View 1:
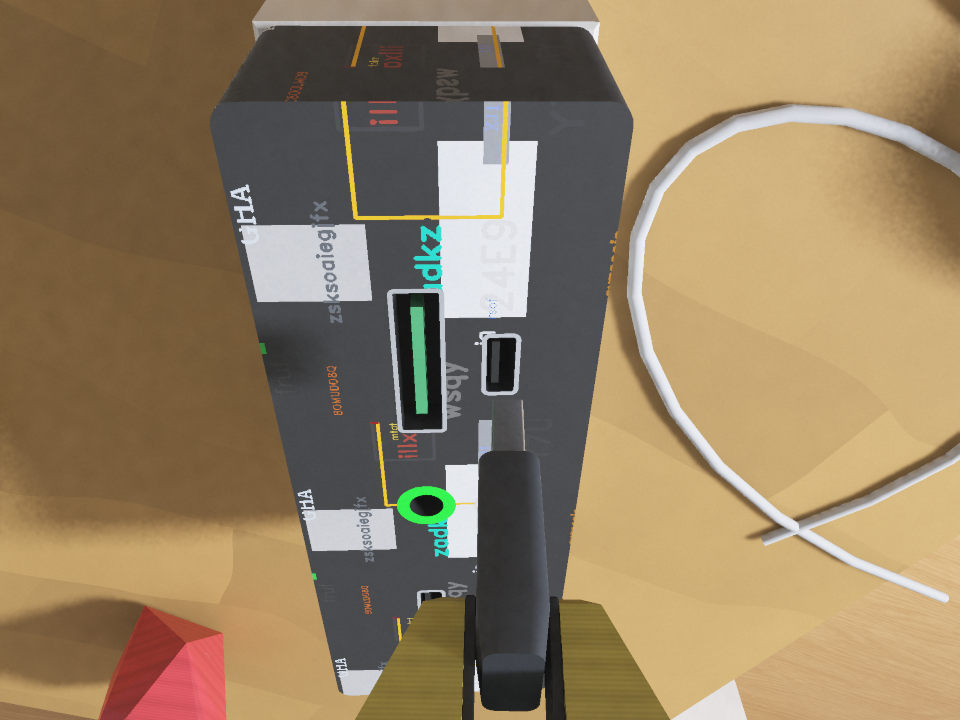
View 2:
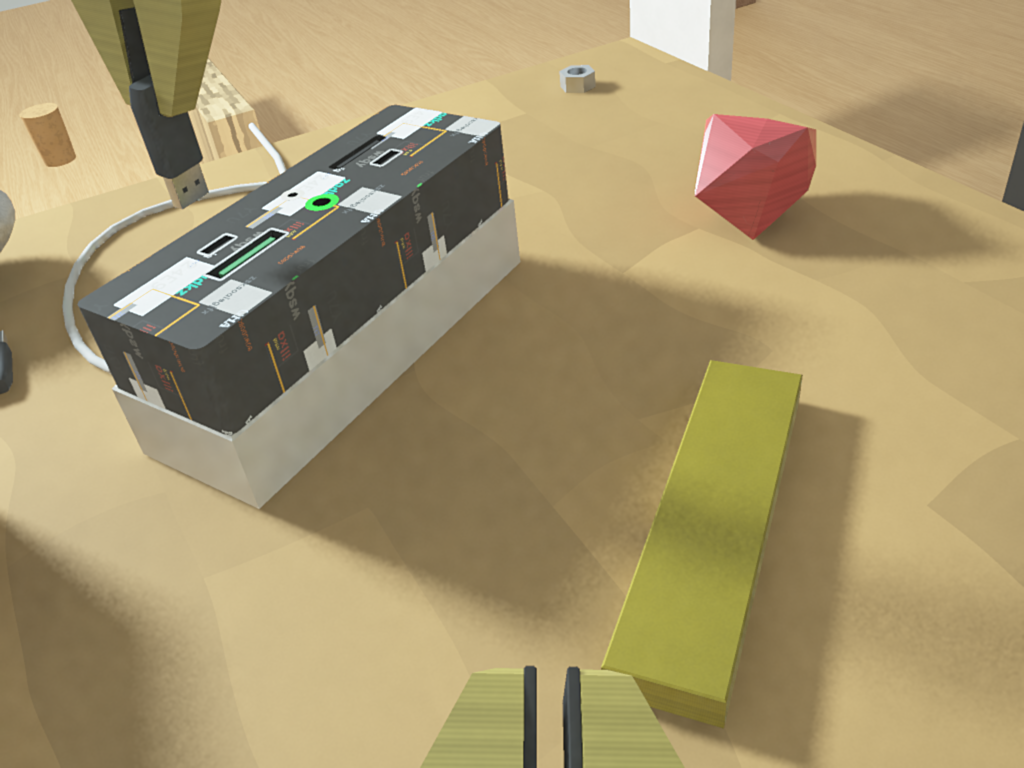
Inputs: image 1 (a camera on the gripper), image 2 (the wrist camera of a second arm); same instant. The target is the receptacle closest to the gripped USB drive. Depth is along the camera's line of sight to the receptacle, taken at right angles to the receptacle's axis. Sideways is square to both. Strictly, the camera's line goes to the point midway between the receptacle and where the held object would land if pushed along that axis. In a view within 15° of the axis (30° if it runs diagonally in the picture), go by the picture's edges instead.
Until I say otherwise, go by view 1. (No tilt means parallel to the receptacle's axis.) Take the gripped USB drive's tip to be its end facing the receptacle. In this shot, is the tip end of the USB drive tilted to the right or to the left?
It's tilted to the right.
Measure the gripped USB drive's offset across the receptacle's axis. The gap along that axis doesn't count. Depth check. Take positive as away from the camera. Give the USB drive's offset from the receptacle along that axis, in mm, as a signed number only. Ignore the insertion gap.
-4
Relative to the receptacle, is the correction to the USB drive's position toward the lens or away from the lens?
Away from the lens
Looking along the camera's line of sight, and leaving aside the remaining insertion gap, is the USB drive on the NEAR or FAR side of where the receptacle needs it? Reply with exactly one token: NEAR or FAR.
NEAR
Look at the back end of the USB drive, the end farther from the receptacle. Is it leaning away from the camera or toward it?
Toward it
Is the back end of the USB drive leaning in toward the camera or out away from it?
toward
